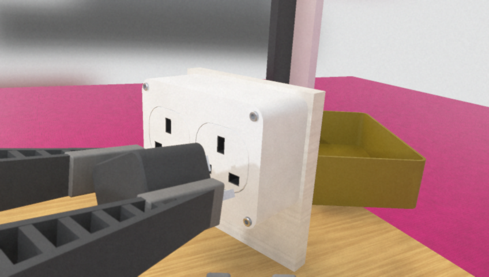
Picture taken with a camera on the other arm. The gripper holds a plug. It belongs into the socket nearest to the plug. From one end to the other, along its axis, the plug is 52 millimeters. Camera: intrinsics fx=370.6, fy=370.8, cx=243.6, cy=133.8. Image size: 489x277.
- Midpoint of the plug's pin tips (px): (210, 178)
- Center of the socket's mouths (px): (220, 157)
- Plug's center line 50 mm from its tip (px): (123, 198)
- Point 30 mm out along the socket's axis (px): (177, 171)
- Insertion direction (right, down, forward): [0.67, -0.19, 0.72]
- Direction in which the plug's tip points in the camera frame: [0.64, -0.07, 0.77]
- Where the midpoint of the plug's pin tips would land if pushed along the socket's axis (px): (236, 168)

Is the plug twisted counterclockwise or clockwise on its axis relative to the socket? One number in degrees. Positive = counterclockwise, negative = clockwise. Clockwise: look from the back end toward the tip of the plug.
+28

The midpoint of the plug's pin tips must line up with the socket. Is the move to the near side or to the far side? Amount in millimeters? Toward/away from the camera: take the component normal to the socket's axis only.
Far side, 9.4 mm

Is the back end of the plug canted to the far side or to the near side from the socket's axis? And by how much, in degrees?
Near side, 5°

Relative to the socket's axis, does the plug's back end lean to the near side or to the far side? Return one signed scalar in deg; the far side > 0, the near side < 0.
-5

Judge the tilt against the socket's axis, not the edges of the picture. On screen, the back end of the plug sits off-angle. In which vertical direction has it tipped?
Up

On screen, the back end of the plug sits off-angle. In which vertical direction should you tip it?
Down

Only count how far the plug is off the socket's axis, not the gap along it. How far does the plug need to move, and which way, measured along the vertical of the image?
8.5 mm toward the top

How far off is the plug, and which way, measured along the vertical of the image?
8.5 mm toward the bottom
